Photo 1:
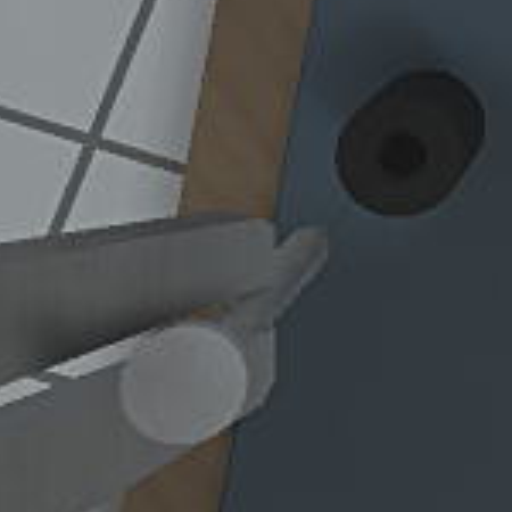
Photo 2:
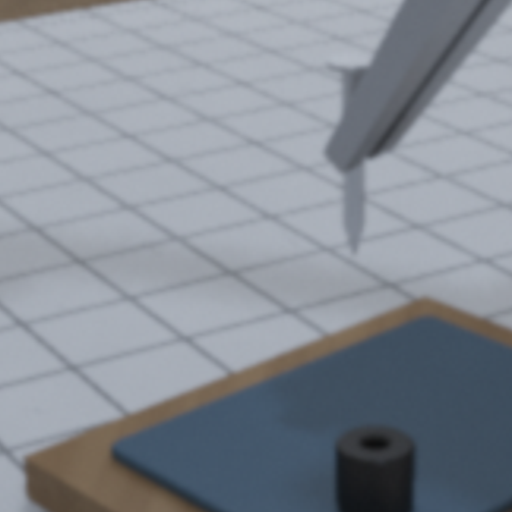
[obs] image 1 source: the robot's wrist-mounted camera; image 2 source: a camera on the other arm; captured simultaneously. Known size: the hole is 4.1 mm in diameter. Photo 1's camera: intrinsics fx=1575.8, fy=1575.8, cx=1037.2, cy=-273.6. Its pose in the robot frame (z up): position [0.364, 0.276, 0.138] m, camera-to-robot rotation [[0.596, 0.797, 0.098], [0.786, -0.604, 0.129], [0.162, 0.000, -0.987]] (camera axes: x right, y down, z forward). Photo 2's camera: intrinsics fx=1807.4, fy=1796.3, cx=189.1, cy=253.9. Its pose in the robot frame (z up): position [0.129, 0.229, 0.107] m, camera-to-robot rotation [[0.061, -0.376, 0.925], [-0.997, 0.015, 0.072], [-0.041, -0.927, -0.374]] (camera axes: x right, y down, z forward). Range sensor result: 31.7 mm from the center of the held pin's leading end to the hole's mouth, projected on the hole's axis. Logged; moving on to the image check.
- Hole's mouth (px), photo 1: (399, 156)
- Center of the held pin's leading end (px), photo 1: (325, 228)
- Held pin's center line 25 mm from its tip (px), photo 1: (211, 354)
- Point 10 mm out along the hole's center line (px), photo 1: (373, 185)
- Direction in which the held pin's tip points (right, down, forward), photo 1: [-0.16, 0.00, 0.99]
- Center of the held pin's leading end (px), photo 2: (353, 254)
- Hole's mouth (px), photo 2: (374, 442)
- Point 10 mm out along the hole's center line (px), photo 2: (374, 384)
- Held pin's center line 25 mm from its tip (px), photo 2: (352, 91)
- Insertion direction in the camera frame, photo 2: [0.04, 0.93, 0.37]
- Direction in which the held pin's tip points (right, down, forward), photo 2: [0.04, 0.93, 0.37]
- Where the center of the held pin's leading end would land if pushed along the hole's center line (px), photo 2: (355, 446)
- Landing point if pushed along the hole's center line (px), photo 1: (417, 127)
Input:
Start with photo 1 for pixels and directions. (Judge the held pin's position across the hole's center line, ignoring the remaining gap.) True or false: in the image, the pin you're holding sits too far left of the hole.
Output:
False
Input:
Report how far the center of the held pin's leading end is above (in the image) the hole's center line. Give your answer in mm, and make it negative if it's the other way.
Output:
+3
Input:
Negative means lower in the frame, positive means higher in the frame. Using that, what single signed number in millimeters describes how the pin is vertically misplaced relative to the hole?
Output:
+3 mm
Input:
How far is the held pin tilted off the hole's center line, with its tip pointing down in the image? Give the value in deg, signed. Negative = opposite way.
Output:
0
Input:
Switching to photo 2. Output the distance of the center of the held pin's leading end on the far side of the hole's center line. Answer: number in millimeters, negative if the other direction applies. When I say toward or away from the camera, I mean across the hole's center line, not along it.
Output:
-1
